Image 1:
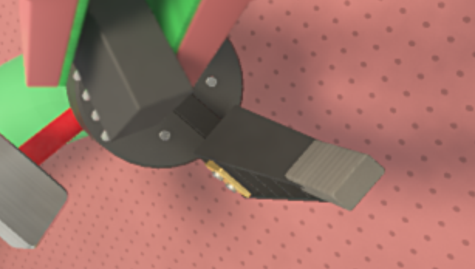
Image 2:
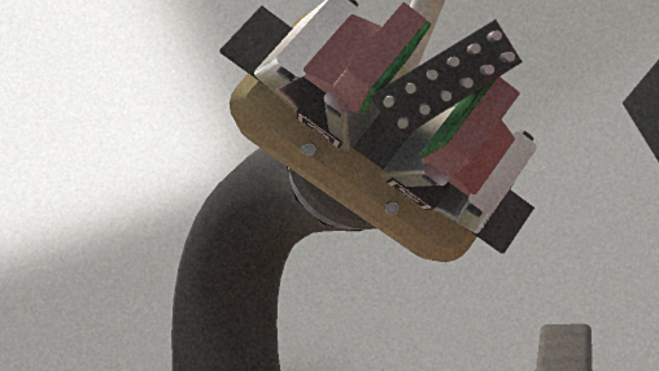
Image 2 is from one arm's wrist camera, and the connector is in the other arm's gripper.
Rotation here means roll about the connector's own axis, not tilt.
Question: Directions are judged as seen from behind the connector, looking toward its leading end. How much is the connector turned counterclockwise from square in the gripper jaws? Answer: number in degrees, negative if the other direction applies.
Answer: +19.6
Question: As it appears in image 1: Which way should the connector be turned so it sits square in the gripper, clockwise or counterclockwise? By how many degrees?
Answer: 19.6° clockwise
